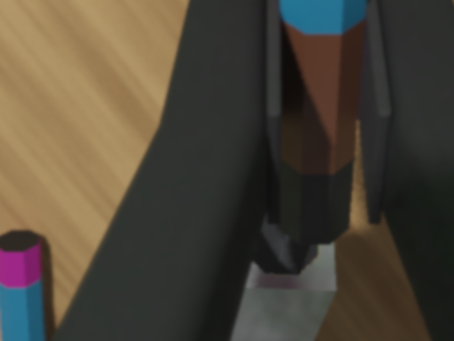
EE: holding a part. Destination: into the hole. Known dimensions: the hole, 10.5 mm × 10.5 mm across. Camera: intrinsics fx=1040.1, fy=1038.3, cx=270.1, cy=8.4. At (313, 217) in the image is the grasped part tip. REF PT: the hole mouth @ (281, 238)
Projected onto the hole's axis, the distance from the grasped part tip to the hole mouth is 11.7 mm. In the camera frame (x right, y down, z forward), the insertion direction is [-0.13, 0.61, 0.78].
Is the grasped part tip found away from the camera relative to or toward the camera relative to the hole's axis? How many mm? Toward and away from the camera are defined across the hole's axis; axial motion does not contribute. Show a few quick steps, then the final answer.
Tip at (313, 217), hole at (281, 238)
Gap along the axis ≈ 11.7 mm
Pushed straight in, it lands at (299, 255)
Its miss has a component of 9.8 px toward the camera
Scale that way ≈ 6.59 px/mm
Offset = 9.8 / 6.59 = 1.5 mm
Final answer: 1.5 mm toward
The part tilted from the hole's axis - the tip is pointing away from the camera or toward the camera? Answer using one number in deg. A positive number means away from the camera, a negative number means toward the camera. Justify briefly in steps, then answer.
If it were straight, the part would be seen about 28° from end-on
It's seen about 40° from end-on
Its tail end leans 40 - 28 = 12° away from the camera, so its tip points toward the camera
Final answer: -12
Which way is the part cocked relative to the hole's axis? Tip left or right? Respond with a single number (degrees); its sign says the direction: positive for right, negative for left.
11
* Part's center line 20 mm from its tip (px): (317, 104)
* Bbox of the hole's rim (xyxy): [243, 203, 318, 274]
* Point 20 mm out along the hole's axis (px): (303, 167)
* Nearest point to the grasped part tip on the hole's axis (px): (293, 199)
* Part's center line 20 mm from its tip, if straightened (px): (341, 137)
